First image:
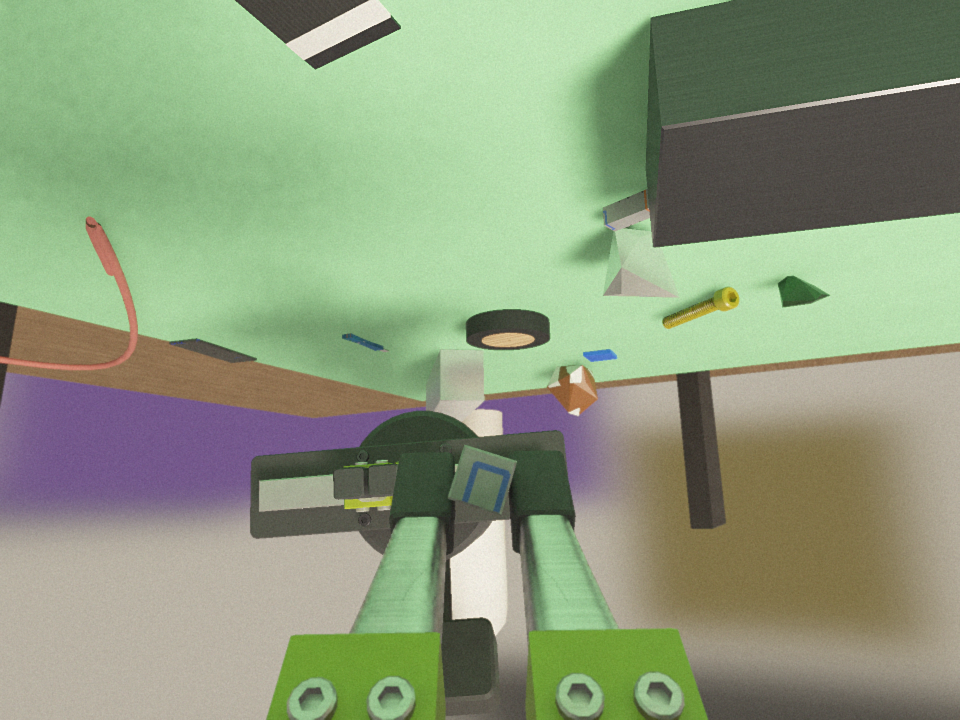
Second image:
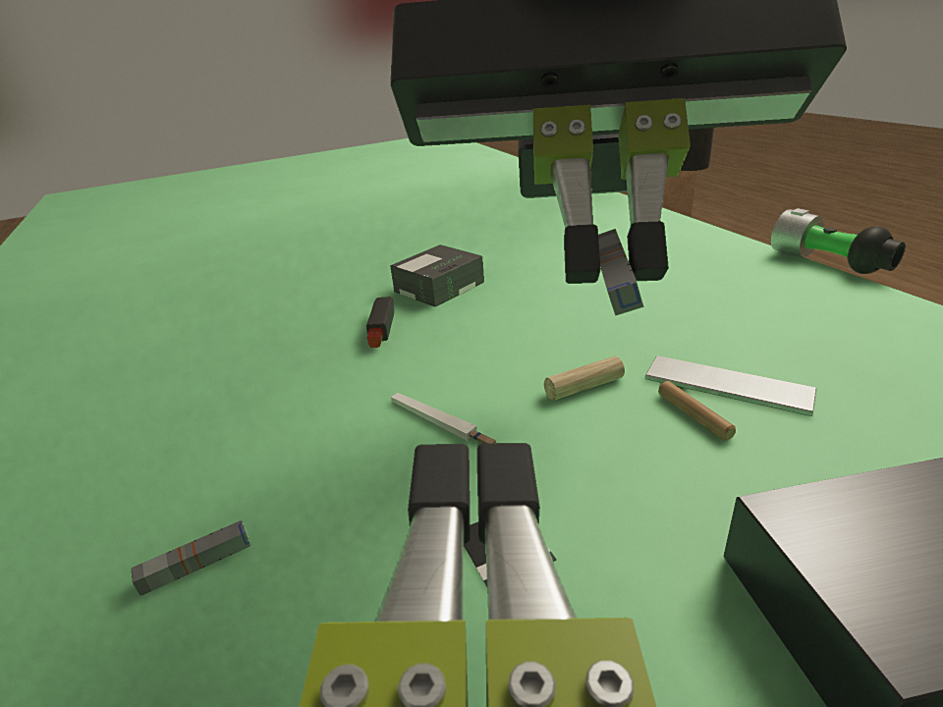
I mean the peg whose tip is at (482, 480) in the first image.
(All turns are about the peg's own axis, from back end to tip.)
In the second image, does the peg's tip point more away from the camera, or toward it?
Toward

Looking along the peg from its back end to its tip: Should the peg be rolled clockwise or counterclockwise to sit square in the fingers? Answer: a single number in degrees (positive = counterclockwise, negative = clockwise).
18
